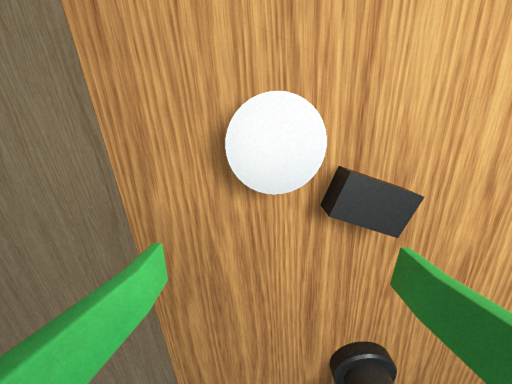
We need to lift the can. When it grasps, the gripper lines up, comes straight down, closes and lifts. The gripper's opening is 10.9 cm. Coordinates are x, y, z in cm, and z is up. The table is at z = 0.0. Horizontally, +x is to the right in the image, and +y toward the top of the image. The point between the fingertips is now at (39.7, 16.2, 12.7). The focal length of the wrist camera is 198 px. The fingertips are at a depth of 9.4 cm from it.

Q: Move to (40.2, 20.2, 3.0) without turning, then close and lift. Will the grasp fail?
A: No
